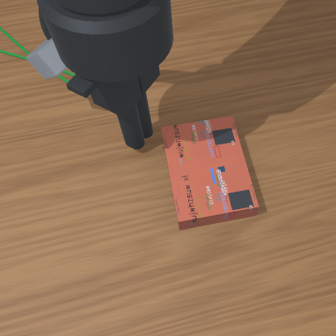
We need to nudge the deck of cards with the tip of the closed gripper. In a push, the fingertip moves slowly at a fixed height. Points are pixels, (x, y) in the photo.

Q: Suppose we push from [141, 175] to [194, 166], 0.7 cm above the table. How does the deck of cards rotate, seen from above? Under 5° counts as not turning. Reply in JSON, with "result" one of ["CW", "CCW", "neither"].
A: {"result": "CW"}
